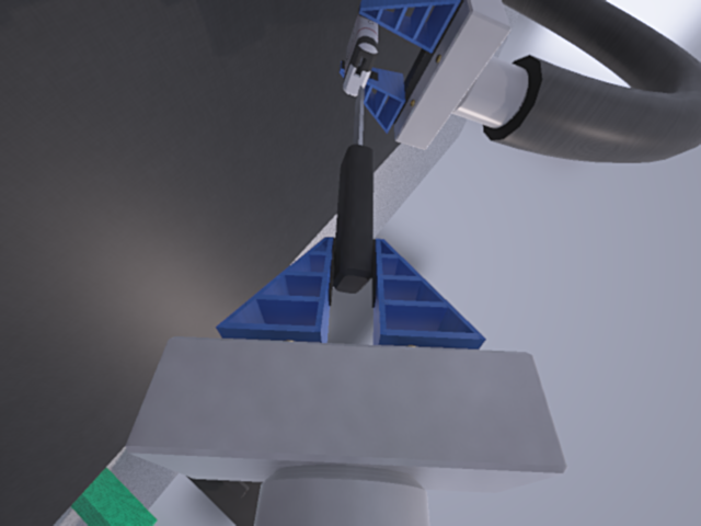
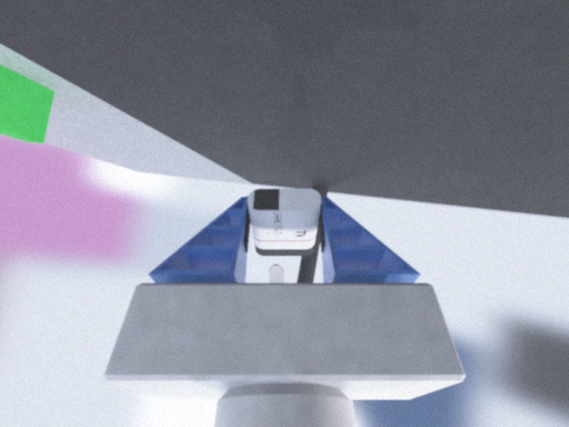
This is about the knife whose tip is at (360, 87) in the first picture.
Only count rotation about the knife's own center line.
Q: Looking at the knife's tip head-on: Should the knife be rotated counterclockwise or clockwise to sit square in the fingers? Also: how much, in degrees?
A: Clockwise, 16.7 deg

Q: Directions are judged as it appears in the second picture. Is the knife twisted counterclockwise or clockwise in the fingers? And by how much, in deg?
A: Counterclockwise, 16.7 deg

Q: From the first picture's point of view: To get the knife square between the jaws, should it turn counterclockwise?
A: Yes
